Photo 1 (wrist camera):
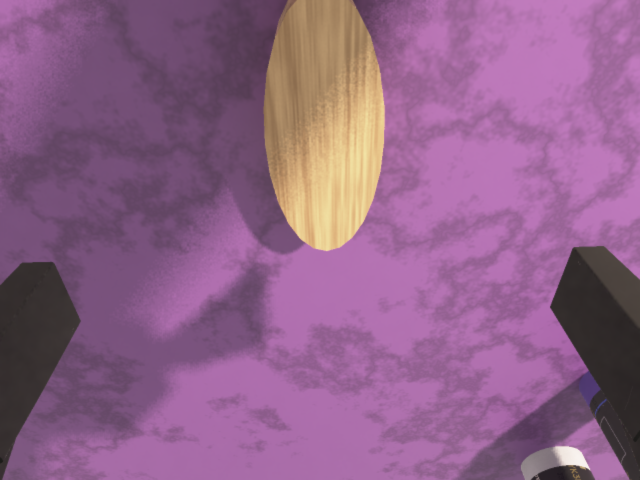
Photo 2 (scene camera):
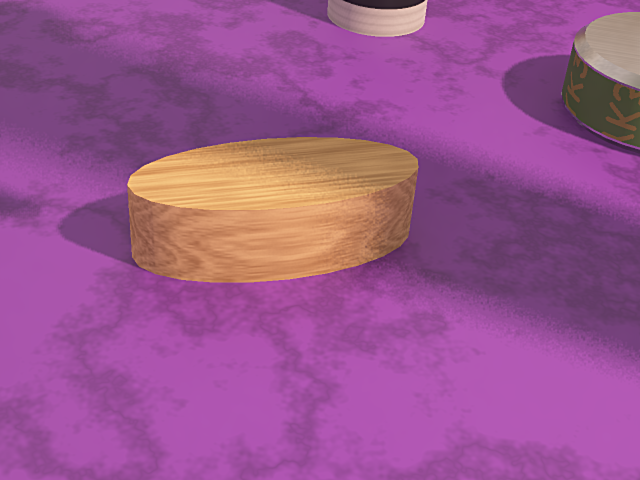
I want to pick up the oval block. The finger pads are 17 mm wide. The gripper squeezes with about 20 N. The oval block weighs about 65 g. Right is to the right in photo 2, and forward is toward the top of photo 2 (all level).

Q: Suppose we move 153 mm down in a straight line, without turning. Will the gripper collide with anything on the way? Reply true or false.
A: true
